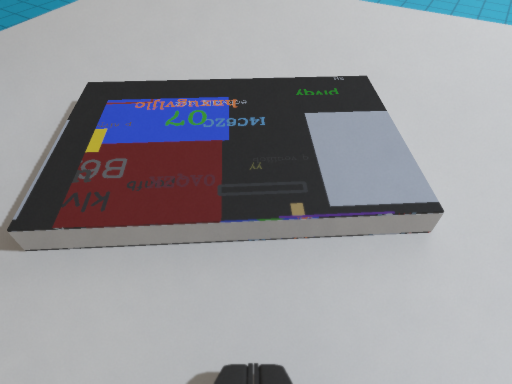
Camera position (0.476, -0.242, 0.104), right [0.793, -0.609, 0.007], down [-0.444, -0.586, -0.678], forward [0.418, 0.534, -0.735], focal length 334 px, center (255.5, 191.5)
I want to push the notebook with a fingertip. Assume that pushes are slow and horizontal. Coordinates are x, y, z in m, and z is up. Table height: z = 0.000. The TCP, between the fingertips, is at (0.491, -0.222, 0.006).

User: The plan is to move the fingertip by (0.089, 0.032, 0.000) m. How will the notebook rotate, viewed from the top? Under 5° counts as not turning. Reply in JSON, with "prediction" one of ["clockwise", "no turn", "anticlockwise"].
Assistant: {"prediction": "anticlockwise"}

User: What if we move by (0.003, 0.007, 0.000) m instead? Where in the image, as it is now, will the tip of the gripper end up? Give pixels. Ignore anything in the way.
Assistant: (247, 342)
